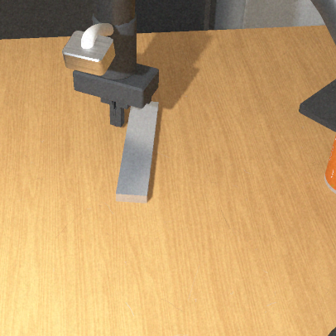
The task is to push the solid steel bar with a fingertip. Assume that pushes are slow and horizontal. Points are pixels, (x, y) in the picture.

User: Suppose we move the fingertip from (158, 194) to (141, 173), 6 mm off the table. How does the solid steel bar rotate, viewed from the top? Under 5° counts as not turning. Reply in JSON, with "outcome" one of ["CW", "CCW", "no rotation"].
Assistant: {"outcome": "CW"}
